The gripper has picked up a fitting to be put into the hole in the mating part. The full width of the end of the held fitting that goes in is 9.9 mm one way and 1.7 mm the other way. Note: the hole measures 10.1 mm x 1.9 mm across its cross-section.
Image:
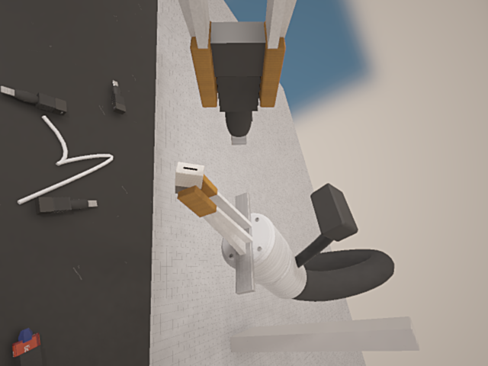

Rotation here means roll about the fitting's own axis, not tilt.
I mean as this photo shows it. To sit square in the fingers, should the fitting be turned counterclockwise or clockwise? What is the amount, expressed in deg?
1.0° clockwise
